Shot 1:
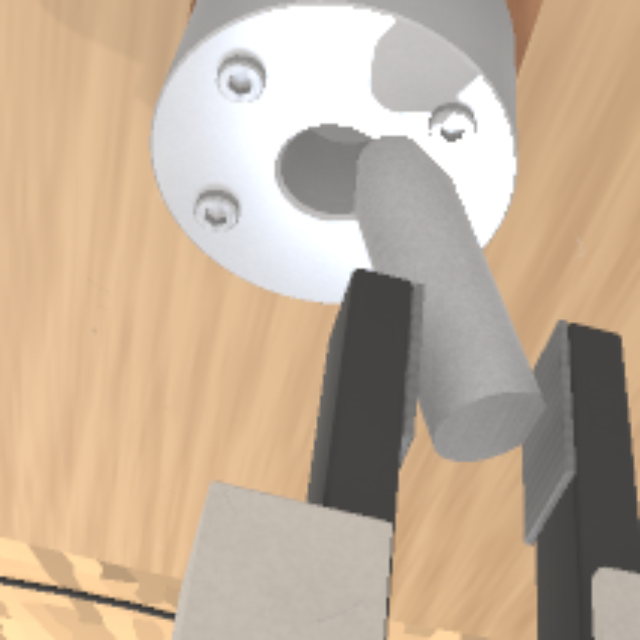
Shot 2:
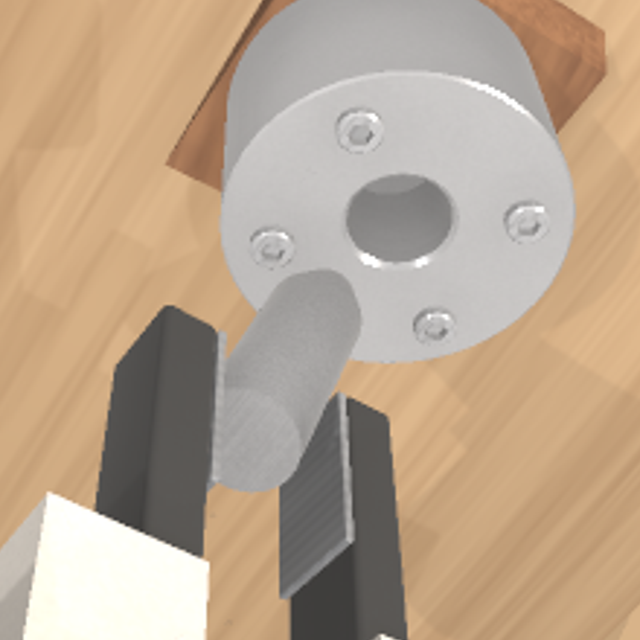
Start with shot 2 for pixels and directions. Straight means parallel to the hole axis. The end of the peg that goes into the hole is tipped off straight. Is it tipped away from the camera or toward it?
away
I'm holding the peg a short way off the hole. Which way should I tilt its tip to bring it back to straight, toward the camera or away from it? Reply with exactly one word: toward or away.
toward
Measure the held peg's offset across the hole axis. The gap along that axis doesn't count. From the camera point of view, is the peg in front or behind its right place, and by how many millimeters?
Behind, 5 mm
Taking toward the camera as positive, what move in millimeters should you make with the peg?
5 mm
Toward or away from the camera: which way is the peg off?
Away from the camera
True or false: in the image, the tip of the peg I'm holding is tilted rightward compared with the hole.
True
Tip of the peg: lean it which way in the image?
Left
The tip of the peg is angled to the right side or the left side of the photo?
It is angled to the right side.
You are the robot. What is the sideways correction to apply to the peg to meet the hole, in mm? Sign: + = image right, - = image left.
+12 mm
